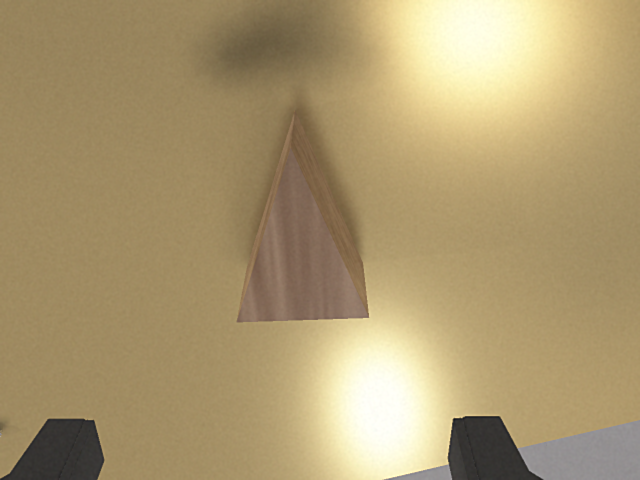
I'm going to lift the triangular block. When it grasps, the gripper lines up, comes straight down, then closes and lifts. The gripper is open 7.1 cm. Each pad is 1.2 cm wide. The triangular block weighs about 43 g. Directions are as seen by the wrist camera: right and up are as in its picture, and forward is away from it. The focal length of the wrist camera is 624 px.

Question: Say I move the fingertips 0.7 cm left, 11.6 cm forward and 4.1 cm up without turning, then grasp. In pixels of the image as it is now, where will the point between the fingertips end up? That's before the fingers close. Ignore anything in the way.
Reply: [278, 237]

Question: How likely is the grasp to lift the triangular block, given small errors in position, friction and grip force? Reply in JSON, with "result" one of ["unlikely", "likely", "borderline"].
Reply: {"result": "likely"}

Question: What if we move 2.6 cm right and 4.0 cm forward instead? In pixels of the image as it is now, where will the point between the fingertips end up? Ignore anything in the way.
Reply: [382, 390]

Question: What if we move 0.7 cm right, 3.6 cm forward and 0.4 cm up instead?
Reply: [313, 379]
